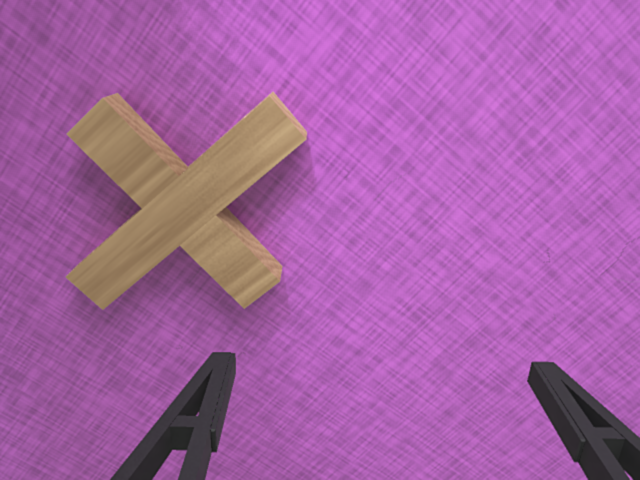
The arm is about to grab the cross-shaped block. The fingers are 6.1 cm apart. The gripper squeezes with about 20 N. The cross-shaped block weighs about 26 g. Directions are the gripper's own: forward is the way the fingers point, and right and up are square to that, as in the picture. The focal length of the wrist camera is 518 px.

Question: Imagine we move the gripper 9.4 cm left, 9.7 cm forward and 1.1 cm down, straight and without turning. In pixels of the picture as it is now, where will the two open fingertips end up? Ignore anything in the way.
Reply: (31, 227) and (190, 232)

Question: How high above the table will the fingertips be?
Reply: 0.2 cm

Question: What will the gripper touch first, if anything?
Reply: The cross-shaped block
